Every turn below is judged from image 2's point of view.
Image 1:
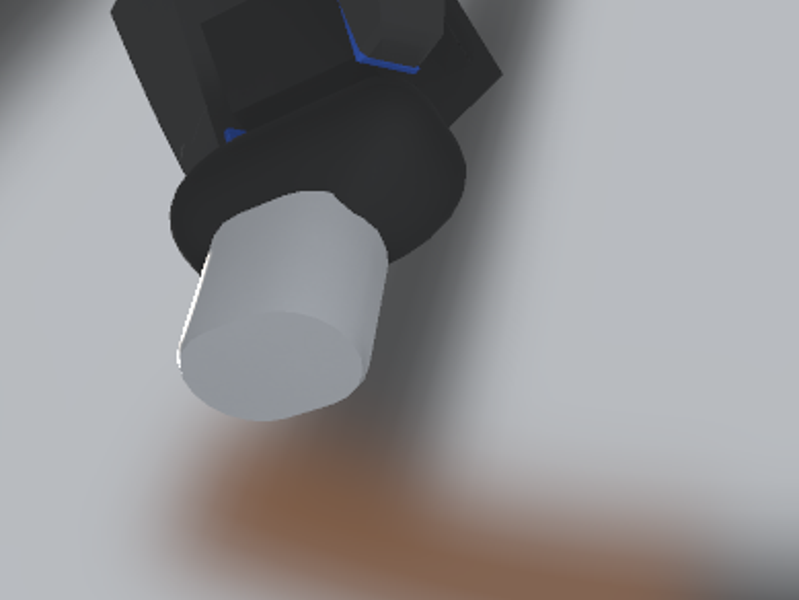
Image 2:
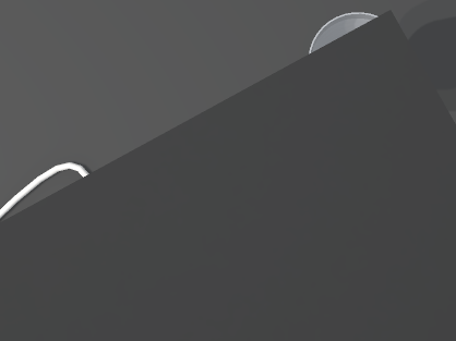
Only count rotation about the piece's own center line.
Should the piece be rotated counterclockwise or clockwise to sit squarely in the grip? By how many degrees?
Clockwise, 28 degrees
